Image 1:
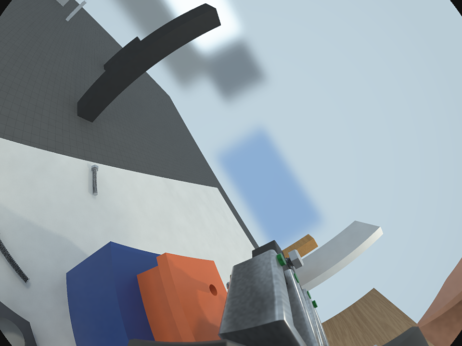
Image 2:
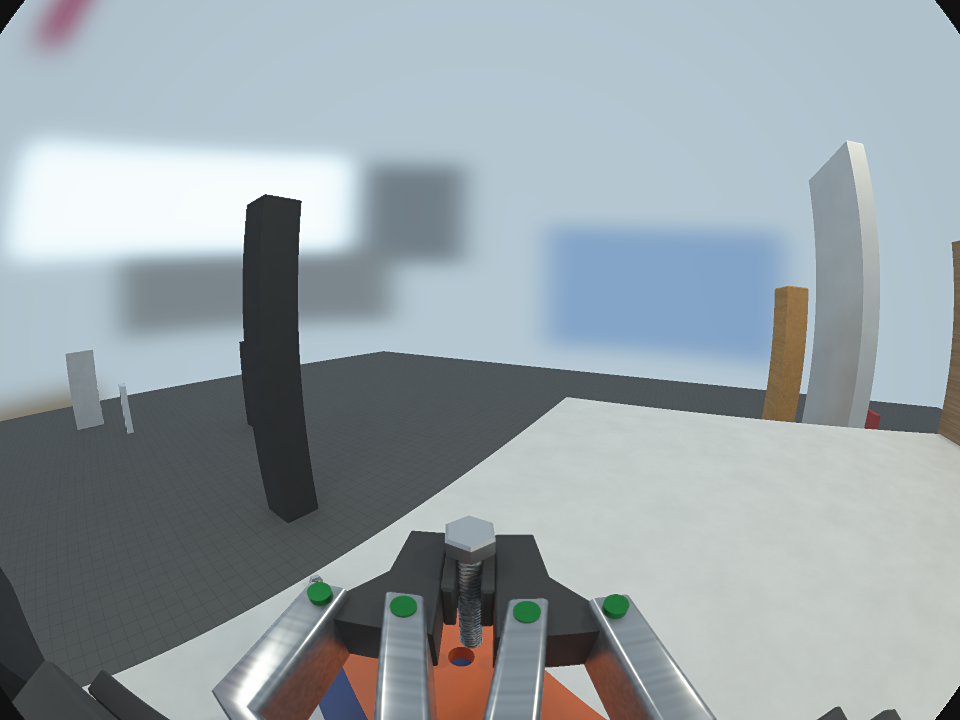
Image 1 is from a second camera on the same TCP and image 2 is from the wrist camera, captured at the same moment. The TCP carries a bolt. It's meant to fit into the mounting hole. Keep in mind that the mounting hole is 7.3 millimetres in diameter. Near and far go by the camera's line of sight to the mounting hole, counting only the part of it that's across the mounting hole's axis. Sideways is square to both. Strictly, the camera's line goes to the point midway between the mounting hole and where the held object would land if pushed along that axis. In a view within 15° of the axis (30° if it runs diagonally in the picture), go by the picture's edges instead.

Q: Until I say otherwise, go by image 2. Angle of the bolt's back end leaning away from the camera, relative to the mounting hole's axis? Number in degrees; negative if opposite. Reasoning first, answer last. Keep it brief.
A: Leading end at [471, 640]
30 mm back along its center line: [470, 569]
If it were straight, that would be at [471, 559]
The difference has a component of 9.1 px closer to the camera
At about 2.98 px/mm, that's 9.1 / 2.98 = 3.1 mm
Its back end leans asin(3.1 / 30) = 6° that way, so its leading end points farther from the camera
So: -6

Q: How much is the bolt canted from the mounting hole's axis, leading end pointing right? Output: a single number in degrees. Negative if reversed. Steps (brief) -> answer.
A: Leading end at [471, 640]
30 mm back along its center line: [470, 569]
If it were straight, that would be at [471, 559]
The difference has a component of 1.4 px left
At about 4.76 px/mm, that's 1.4 / 4.76 = 0.3 mm
Its back end leans asin(0.3 / 30) = 1° that way, so its leading end points right
So: 1

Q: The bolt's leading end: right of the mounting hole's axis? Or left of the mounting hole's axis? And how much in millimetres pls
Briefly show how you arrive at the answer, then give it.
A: Leading end at [471, 640], mounting hole at [461, 656]
Gap along the axis ≈ 8.6 mm
Pushed straight in, it lands at [471, 657]
Its miss has a component of 9.8 px right
Scale that way ≈ 3.68 px/mm
Offset = 9.8 / 3.68 = 2.7 mm
So: 2.7 mm right
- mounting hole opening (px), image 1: [213, 290]
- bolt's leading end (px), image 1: [229, 287]
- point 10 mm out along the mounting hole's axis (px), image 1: [228, 283]
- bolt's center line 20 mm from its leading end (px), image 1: [261, 274]
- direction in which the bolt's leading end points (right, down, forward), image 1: [-0.84, 0.51, 0.18]
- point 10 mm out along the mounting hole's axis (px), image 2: [460, 636]
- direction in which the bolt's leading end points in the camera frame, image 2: [-0.01, 0.97, 0.25]
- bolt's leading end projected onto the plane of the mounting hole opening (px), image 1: [216, 292]

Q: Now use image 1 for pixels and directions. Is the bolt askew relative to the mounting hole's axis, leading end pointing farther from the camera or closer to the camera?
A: farther

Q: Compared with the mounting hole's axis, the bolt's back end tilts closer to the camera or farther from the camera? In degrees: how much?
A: 4 degrees closer
